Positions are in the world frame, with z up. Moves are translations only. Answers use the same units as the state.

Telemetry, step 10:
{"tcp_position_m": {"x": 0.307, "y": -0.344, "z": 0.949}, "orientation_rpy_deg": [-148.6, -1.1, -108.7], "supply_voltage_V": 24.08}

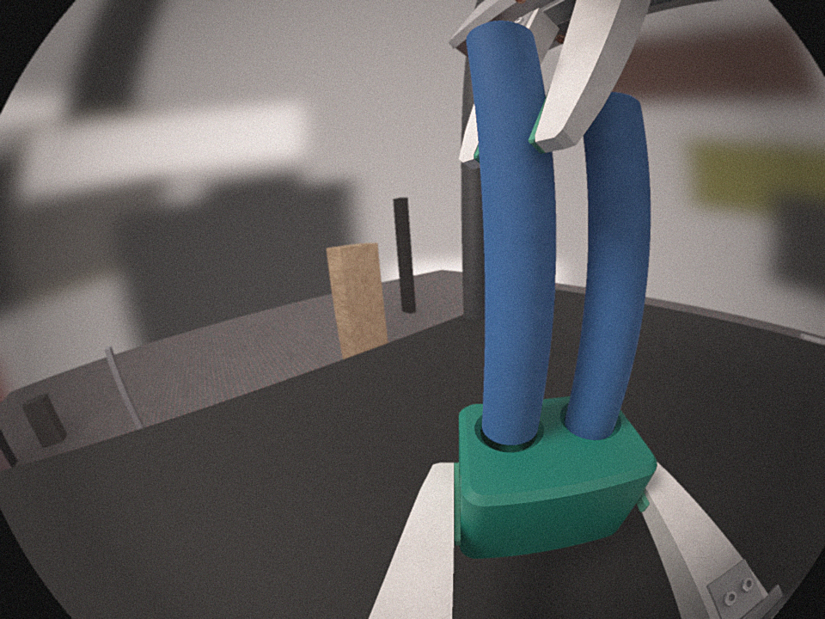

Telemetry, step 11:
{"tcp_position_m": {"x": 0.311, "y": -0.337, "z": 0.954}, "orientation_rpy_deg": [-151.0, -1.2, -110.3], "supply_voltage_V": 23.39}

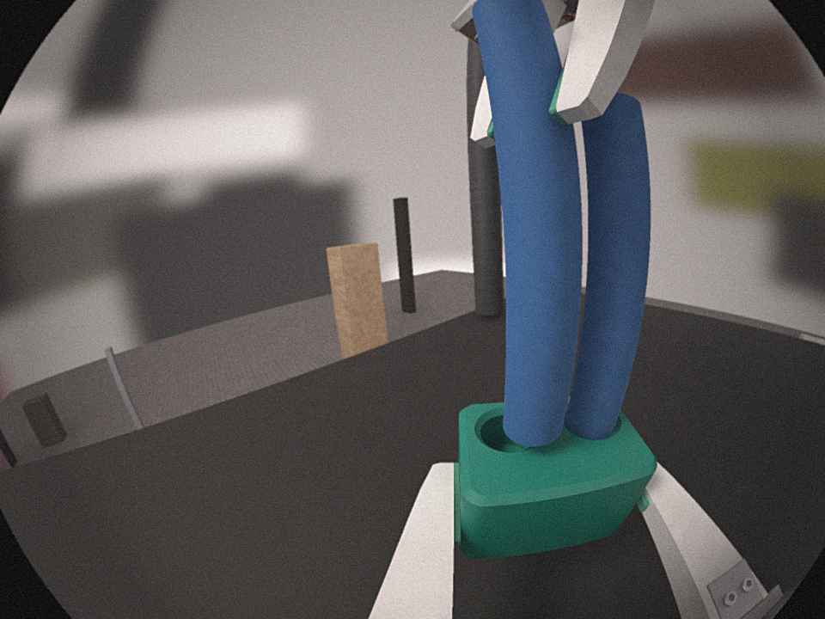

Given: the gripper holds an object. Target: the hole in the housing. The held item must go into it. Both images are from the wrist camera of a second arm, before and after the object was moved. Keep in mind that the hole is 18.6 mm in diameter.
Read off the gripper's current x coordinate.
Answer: 0.311
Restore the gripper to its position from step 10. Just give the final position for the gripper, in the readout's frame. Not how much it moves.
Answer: {"x": 0.307, "y": -0.344, "z": 0.949}
